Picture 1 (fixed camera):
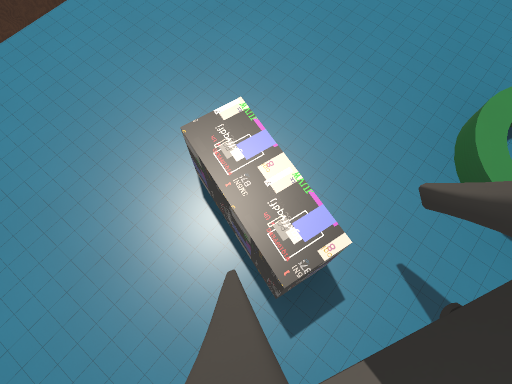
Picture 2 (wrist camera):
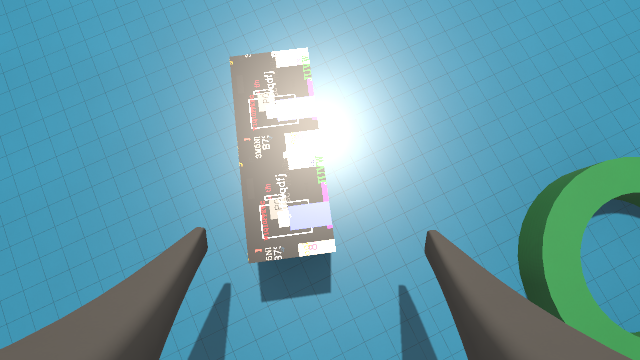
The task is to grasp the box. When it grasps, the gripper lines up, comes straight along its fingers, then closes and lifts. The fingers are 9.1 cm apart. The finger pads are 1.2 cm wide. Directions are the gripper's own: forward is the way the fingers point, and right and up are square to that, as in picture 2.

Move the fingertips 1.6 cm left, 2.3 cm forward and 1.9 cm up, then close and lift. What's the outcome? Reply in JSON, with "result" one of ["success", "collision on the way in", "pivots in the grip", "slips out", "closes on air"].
{"result": "success"}

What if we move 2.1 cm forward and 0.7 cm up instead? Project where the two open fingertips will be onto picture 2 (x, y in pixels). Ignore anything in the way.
[217, 201] and [415, 204]

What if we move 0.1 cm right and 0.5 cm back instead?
[204, 245] and [430, 247]

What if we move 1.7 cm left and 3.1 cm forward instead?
[188, 203] and [373, 206]

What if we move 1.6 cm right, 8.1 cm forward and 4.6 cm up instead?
[265, 91] and [425, 93]

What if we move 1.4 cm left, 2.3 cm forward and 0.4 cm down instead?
[191, 217] and [381, 220]

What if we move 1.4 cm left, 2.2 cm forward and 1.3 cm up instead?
[185, 187] and [385, 189]

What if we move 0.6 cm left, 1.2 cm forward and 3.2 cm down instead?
[208, 282] and [398, 284]
